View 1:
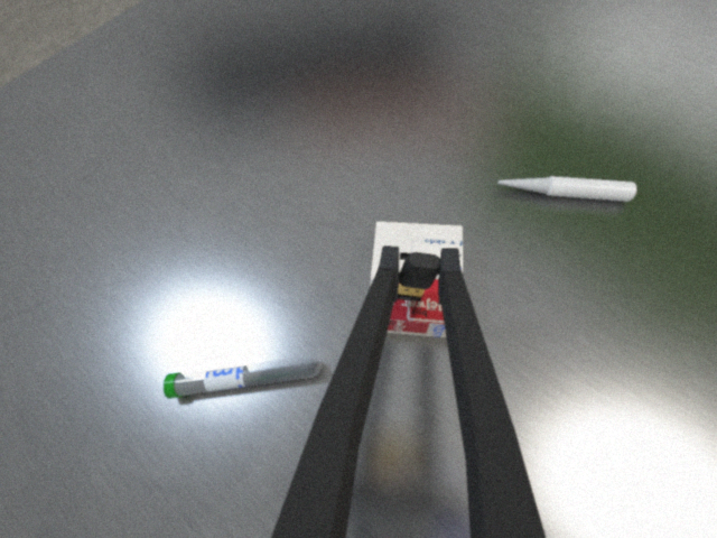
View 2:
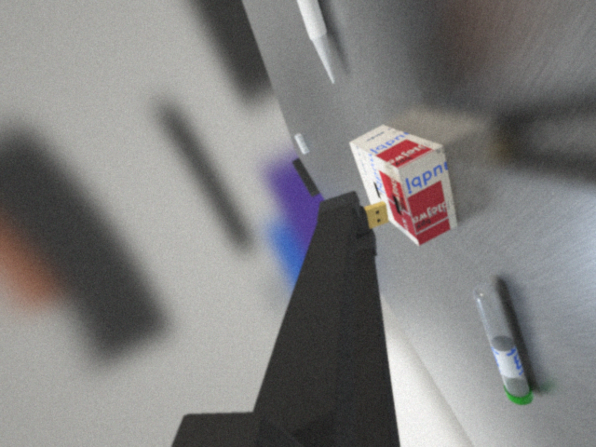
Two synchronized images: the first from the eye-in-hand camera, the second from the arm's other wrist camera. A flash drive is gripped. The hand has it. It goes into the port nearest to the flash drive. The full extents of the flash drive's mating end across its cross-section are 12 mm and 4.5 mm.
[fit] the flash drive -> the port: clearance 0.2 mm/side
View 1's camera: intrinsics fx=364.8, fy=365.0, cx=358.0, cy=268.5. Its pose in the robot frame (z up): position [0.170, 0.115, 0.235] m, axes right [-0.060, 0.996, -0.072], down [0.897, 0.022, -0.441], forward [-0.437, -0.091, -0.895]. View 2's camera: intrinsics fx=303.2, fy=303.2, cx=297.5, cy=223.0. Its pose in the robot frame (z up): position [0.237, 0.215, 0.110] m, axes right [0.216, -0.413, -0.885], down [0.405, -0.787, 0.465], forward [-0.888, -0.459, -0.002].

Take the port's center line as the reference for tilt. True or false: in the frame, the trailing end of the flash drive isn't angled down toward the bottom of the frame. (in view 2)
True
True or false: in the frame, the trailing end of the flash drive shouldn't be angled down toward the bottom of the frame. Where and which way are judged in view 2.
False
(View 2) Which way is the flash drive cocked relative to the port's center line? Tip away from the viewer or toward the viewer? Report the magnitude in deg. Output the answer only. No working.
away, 3°
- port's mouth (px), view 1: (409, 296)
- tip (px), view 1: (409, 291)
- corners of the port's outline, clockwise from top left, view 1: (397, 291), (421, 292), (421, 301), (397, 299)
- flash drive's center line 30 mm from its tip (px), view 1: (423, 262)
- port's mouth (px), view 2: (397, 205)
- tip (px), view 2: (386, 211)
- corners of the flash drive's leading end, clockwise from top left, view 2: (382, 200), (386, 203), (389, 222), (385, 218)
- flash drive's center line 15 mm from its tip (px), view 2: (360, 220)
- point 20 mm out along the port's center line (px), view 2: (364, 222)
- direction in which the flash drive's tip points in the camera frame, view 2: [0.94, -0.33, 0.04]
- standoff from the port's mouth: 6.7 mm
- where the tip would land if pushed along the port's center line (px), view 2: (397, 205)
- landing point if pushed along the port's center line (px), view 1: (409, 296)
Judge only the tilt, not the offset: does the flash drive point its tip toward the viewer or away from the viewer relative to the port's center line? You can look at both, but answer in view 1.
toward
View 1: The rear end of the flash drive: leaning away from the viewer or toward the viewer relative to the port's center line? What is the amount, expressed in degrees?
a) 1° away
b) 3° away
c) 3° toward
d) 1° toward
b
